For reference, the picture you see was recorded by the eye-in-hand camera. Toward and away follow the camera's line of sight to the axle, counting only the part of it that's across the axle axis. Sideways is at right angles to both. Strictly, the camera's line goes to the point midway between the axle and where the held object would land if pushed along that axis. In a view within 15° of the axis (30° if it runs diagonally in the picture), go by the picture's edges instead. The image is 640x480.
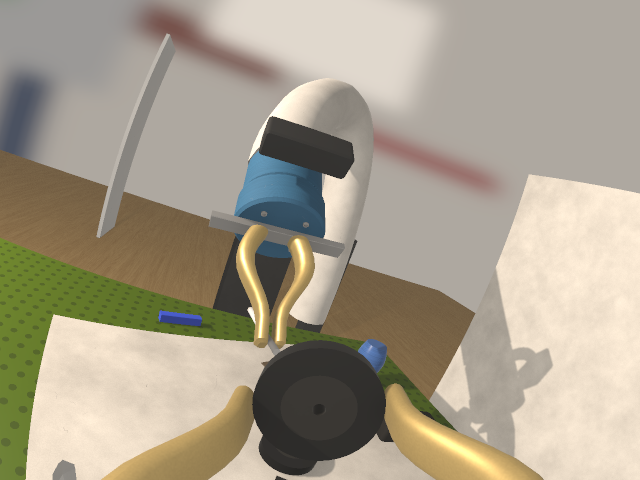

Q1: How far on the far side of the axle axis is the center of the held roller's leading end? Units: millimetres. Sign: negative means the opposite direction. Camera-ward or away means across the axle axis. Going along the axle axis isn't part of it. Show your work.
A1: Leading end at (319,397), axle at (276,352)
Gap along the axis ≈ 70.2 mm
Pushed straight on, it lands at (281,347)
Its miss has a component of 2.1 px towards the camera
Scale that way ≈ 1.57 px/mm
Offset = 2.1 / 1.57 = 1.3 mm
Answer: -1.3
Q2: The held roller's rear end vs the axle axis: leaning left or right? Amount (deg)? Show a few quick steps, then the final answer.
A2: Leading end at (319,397)
10 mm back along its center line: (319,409)
If it were straight, that would be at (327,408)
The difference has a component of 7.3 px left
At about 2.68 px/mm, that's 7.3 / 2.68 = 2.7 mm
Its rear end leans asin(2.7 / 10) = 16° that way, so its leading end points right
Answer: 16 degrees left
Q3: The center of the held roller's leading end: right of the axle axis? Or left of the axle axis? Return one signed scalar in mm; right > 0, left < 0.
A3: 4.2
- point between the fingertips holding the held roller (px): (319,403)
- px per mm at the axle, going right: 1.7
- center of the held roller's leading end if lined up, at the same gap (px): (311,405)
